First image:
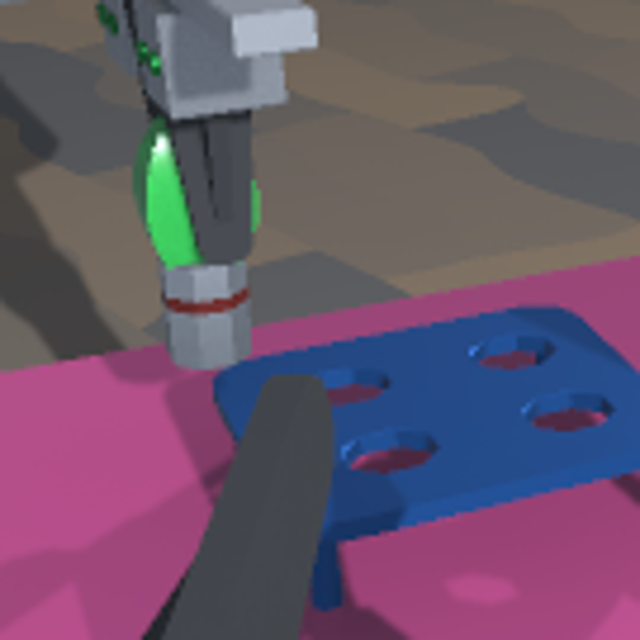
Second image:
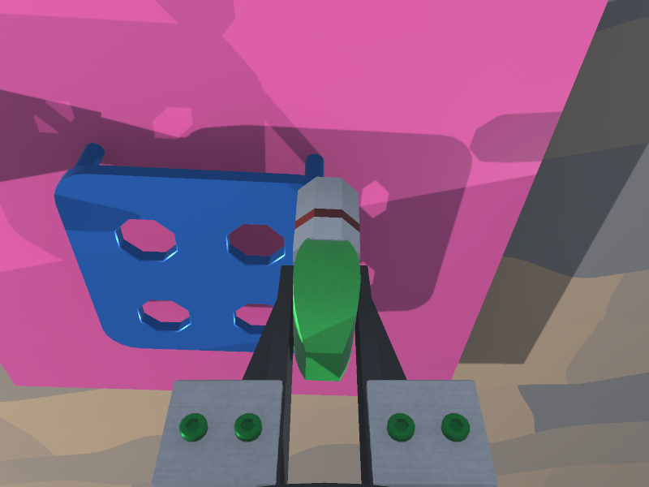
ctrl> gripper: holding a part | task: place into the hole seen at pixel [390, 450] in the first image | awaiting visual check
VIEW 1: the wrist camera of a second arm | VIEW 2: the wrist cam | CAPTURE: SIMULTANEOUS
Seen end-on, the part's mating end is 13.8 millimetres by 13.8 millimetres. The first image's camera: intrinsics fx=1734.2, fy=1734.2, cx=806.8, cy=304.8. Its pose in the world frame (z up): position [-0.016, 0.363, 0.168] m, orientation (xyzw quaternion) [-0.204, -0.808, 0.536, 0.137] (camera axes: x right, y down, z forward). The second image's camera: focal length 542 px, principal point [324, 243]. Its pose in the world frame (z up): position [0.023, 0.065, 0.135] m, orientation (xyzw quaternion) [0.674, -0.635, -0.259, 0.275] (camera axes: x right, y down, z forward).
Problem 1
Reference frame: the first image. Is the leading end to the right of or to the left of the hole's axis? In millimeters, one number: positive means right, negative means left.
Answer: -28
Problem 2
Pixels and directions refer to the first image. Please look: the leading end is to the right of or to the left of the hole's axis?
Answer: Left
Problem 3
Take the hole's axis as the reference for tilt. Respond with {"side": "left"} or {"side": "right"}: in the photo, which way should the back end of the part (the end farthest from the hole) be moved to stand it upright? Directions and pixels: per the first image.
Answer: {"side": "left"}
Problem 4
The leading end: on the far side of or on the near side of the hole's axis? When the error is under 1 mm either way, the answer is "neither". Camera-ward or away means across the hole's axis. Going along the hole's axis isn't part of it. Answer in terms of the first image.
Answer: Far side
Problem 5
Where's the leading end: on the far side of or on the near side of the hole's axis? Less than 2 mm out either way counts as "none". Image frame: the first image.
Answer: Far side
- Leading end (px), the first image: [210, 354]
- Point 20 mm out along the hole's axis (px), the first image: [379, 340]
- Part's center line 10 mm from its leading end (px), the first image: [205, 303]
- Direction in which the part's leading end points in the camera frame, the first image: [-0.05, 0.92, 0.39]
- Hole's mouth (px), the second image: [146, 241]
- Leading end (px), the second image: [327, 198]
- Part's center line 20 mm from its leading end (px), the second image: [326, 263]
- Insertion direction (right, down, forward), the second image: [0.00, -0.70, 0.71]
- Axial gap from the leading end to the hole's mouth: 3 mm
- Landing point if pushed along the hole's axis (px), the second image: [327, 189]
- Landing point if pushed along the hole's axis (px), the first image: [212, 370]
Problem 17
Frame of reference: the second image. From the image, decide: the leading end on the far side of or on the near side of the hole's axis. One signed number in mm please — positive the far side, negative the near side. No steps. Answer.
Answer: -28
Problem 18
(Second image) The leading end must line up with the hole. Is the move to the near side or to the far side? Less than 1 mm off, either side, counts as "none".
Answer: Far side
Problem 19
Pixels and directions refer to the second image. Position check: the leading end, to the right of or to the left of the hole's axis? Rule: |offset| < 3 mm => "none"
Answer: Right
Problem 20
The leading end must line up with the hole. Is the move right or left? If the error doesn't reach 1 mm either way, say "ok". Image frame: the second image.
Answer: Left
